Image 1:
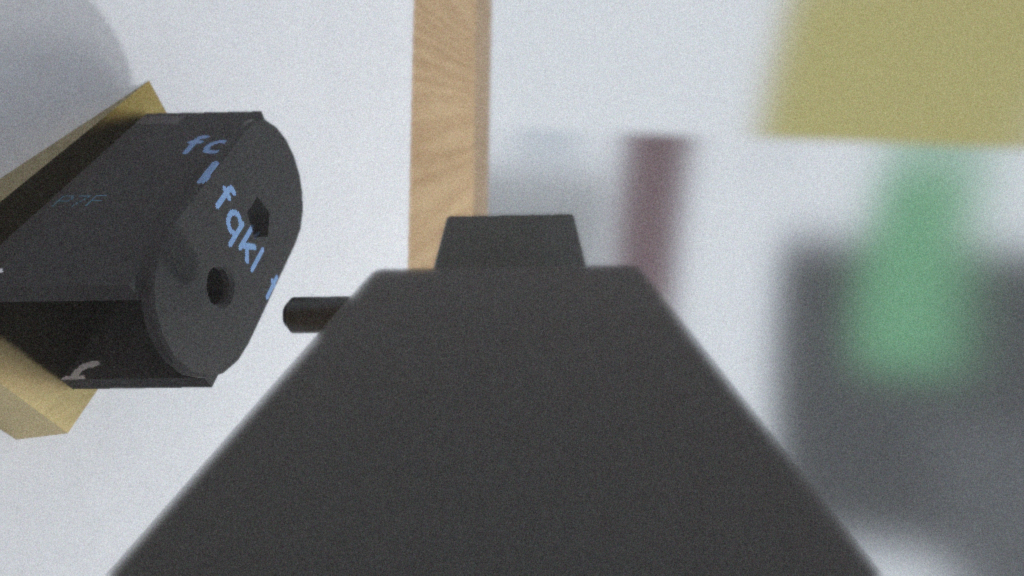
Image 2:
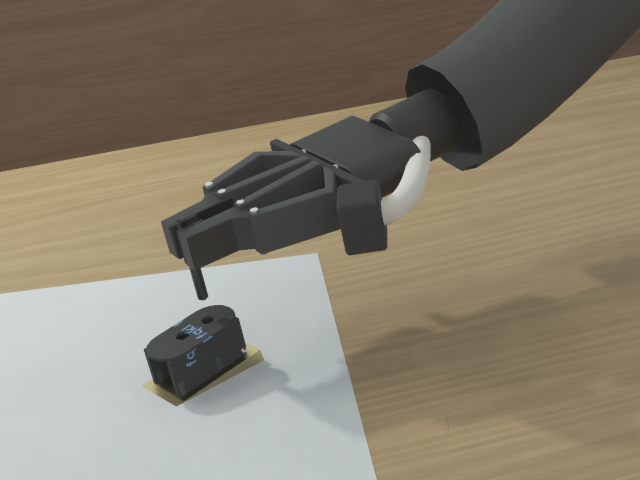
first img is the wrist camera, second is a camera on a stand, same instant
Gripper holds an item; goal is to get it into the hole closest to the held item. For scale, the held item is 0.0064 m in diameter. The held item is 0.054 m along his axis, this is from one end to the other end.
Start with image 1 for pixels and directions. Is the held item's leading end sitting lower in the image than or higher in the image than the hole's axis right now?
lower

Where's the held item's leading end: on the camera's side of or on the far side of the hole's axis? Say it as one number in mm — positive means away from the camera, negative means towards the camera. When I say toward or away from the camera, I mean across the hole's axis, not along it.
0.5
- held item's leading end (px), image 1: (288, 315)
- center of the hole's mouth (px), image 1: (221, 285)
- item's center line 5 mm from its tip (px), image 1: (316, 314)
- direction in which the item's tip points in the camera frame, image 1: [-1.00, 0.02, 0.01]
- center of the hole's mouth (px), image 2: (207, 319)
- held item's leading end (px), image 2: (203, 298)
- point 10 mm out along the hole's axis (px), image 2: (203, 305)
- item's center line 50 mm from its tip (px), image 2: (183, 224)
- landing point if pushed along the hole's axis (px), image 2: (207, 314)
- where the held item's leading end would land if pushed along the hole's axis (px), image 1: (223, 316)
